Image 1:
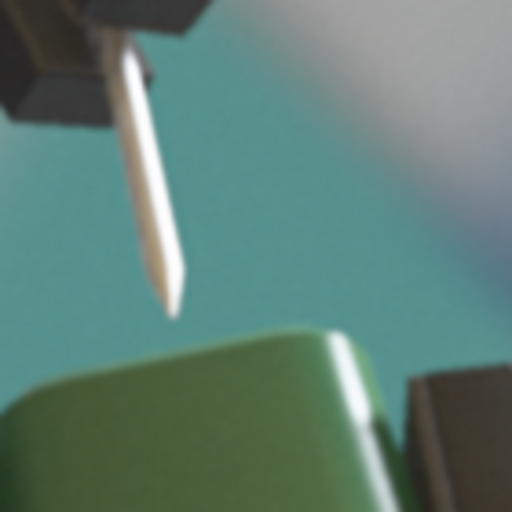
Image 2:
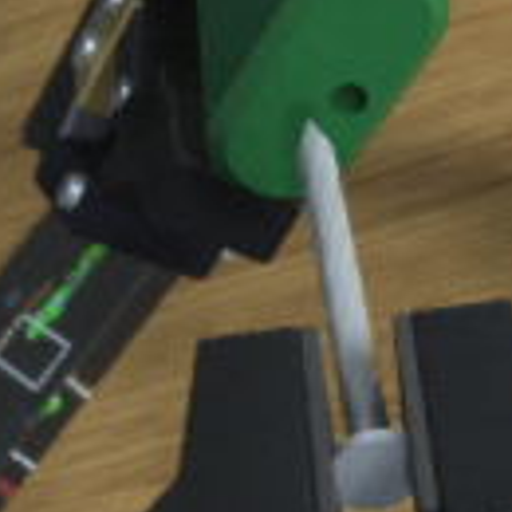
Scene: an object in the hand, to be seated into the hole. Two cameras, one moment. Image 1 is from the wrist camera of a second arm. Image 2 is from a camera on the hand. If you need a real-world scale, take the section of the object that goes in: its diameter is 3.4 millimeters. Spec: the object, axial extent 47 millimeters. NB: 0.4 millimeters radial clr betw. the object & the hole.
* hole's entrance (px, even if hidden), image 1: (169, 375)
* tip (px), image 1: (172, 315)
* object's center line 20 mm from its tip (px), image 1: (139, 159)
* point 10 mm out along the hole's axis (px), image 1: (147, 285)
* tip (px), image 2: (309, 122)
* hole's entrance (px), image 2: (348, 99)
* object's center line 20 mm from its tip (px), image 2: (333, 250)
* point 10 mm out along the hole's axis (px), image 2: (358, 156)
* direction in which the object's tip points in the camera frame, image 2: [-0.14, -0.58, 0.80]
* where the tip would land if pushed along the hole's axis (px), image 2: (300, 59)
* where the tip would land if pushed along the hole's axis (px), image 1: (197, 413)

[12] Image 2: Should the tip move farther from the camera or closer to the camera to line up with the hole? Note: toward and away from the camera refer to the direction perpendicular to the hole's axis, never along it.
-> farther

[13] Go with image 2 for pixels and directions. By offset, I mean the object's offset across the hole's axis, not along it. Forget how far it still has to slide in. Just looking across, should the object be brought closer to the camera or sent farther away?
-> farther away

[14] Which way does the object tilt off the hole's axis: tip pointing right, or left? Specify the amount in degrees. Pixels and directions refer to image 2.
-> 1° left

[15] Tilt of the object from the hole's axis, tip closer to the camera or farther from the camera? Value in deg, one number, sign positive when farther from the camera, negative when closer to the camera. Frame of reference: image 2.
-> 1
